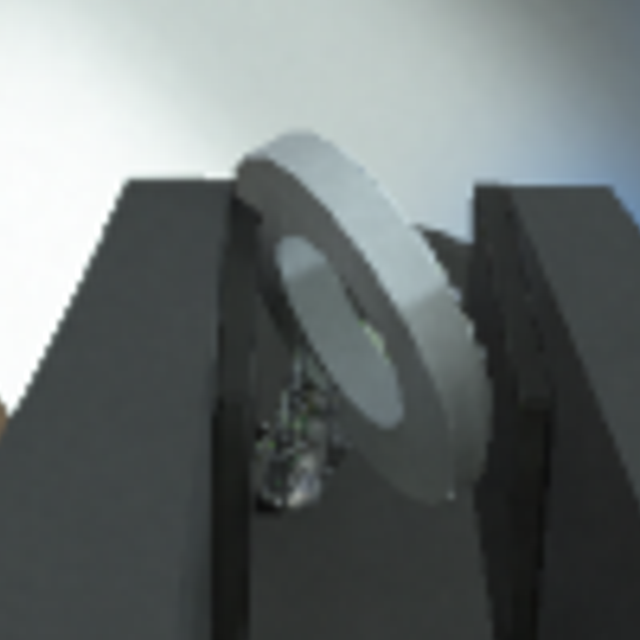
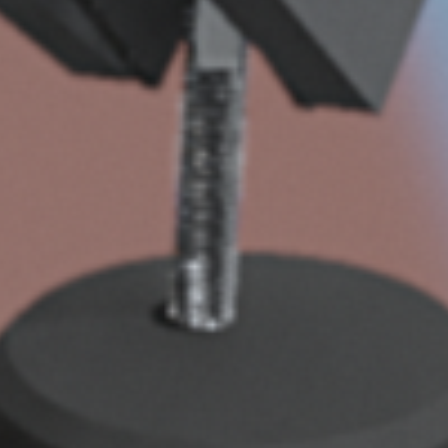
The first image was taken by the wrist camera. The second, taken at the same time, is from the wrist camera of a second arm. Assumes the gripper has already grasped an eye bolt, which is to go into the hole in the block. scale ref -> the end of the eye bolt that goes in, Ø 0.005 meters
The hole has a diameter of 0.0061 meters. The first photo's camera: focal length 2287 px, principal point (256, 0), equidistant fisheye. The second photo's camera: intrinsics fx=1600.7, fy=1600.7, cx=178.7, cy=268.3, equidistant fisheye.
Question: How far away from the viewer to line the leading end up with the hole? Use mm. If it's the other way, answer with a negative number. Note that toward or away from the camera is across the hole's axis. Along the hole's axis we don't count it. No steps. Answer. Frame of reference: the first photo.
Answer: 0
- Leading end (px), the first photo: (289, 473)
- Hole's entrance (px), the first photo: (266, 469)
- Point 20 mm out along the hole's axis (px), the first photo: (283, 371)
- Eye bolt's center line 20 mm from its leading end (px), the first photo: (333, 380)
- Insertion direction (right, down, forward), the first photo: [-0.04, 0.46, 0.88]
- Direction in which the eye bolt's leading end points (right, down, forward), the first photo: [-0.11, 0.45, 0.89]
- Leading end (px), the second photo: (201, 316)
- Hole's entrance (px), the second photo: (186, 314)
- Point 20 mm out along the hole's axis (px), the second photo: (187, 64)
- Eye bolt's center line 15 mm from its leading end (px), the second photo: (211, 132)
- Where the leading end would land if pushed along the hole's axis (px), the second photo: (201, 319)
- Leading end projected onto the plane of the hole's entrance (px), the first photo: (289, 474)

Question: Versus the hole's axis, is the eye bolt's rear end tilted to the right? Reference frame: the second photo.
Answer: Yes

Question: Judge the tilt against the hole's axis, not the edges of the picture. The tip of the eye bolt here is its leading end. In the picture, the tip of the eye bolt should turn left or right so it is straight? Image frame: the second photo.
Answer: right
